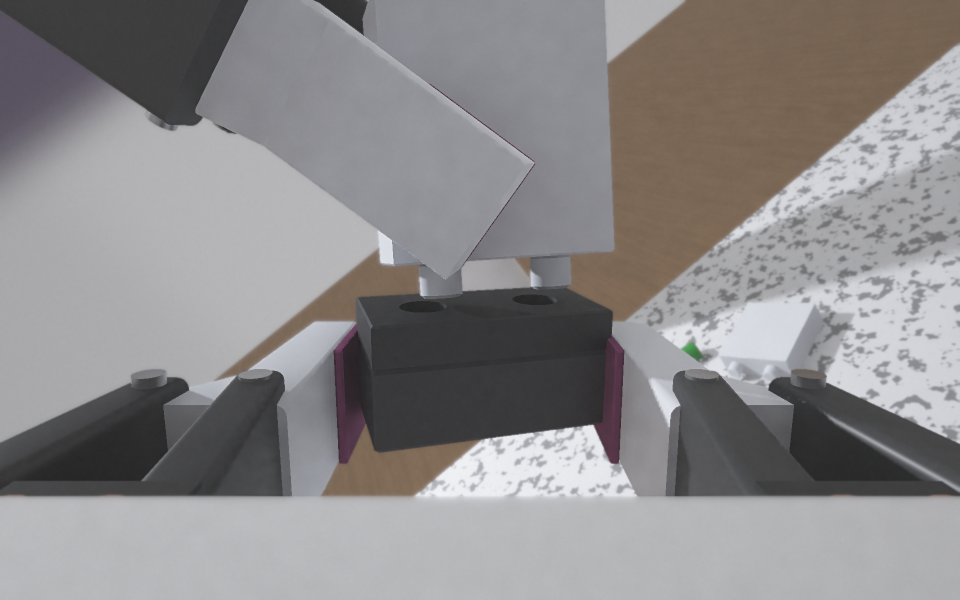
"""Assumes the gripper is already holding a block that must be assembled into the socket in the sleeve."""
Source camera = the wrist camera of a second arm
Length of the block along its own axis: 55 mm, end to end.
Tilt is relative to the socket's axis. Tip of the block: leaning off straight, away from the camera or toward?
Toward
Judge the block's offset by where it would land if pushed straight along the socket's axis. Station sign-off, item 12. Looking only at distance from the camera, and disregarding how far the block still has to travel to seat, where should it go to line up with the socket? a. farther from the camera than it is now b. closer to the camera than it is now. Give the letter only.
b
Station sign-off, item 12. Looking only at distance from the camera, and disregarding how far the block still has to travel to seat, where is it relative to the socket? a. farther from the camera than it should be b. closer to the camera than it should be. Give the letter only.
a
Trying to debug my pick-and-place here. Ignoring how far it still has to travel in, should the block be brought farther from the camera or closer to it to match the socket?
Closer
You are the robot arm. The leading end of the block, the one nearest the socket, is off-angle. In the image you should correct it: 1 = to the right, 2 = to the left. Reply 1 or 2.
2
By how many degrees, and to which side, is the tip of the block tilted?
4° to the right
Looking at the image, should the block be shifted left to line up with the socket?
Yes
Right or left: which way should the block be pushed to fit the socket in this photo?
It should be pushed to the left.
